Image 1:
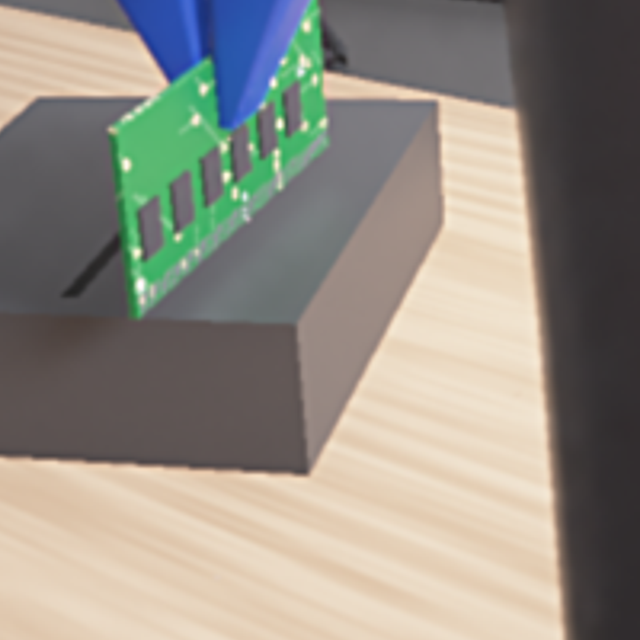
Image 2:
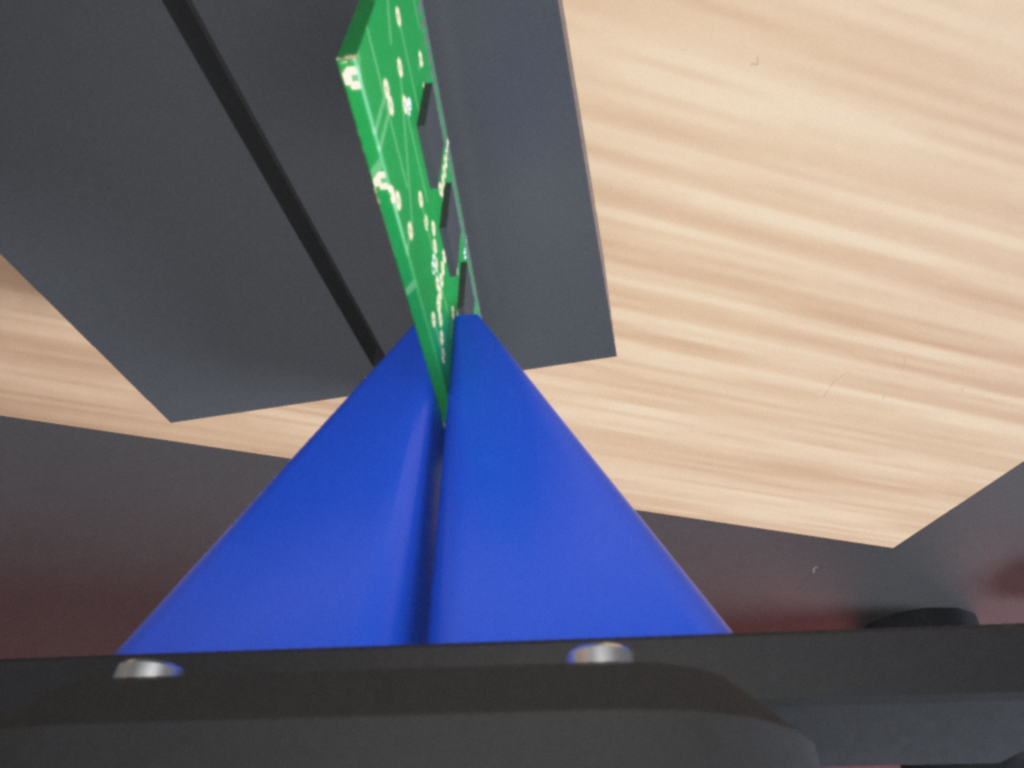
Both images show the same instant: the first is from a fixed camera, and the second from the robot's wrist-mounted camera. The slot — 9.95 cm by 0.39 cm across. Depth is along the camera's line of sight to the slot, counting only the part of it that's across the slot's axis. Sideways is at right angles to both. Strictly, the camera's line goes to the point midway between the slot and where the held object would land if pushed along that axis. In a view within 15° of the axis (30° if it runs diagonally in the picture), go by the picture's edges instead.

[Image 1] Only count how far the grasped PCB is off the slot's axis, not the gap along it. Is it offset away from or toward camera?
Toward
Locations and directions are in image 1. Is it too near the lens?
Yes
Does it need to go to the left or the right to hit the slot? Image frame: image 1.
left
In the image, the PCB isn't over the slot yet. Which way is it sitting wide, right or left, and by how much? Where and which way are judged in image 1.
Right, 18.5 mm
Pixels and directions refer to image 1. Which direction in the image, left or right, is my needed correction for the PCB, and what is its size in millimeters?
Left, 18.5 mm
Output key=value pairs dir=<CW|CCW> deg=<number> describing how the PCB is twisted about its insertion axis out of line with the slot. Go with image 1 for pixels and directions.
dir=CW deg=7
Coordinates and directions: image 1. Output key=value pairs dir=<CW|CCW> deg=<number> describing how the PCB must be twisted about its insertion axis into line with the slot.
dir=CCW deg=7
